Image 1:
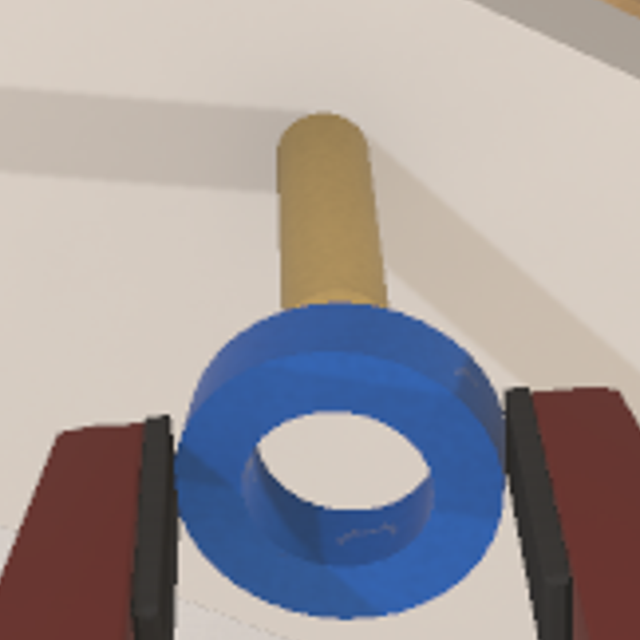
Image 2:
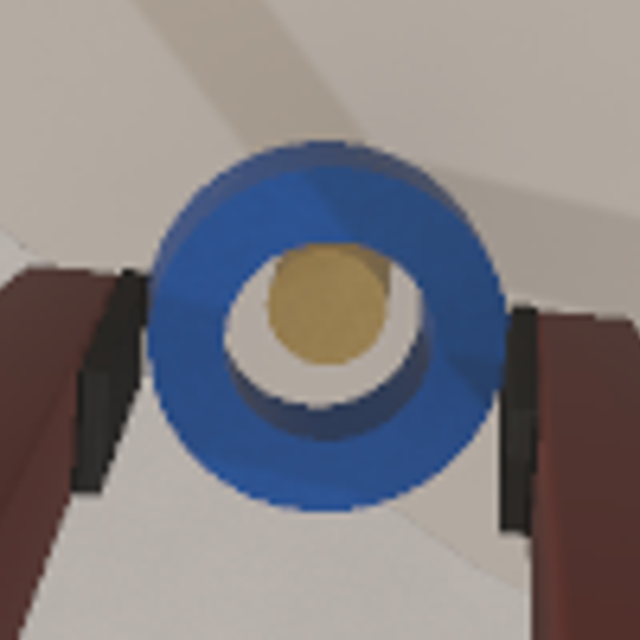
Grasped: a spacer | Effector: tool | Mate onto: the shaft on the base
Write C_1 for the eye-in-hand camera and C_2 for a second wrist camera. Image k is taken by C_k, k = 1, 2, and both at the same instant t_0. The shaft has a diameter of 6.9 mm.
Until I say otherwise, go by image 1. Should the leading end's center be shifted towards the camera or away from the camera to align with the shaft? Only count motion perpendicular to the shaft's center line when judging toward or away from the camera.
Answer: Towards
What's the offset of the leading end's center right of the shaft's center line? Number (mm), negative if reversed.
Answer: 0
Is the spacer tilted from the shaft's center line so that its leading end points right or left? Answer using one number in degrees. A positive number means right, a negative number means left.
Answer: 8
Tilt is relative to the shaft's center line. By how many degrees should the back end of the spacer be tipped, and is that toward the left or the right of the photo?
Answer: 8°, toward the right.
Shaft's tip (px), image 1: [337, 337]
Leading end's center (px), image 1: [347, 436]
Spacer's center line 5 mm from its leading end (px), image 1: [339, 483]
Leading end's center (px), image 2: [320, 309]
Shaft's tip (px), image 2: [326, 307]
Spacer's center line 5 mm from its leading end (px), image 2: [327, 337]
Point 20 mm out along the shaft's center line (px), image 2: [306, 416]
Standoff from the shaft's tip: 8 mm
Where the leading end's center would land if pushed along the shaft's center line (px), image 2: [327, 270]
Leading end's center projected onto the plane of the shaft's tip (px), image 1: [341, 366]
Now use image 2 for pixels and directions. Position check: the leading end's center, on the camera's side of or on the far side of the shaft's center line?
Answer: Camera's side
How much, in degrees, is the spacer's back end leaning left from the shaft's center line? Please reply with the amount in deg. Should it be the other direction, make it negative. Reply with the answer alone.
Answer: -8
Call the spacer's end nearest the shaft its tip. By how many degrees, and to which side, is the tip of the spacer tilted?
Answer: 8° to the left
